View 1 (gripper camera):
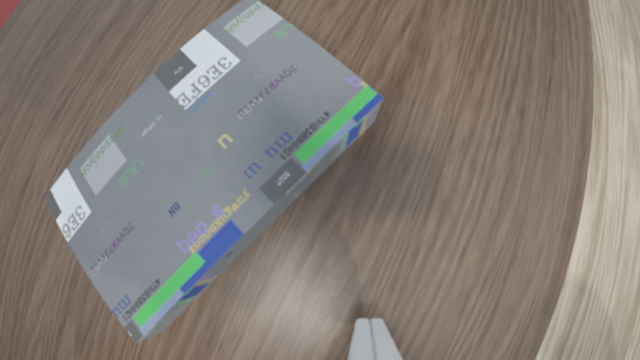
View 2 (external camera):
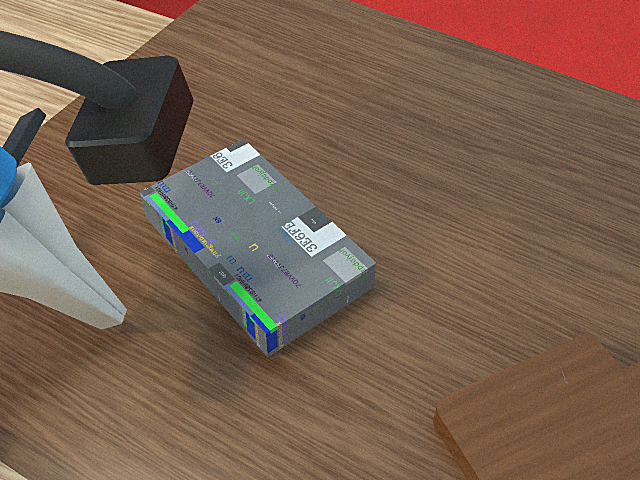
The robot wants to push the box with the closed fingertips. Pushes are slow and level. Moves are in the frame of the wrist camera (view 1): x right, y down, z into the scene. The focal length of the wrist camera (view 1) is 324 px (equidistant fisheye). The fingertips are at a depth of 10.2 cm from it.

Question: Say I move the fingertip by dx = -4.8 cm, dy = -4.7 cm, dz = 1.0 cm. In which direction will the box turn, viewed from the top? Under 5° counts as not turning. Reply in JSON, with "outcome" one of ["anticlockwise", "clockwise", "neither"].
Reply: {"outcome": "neither"}
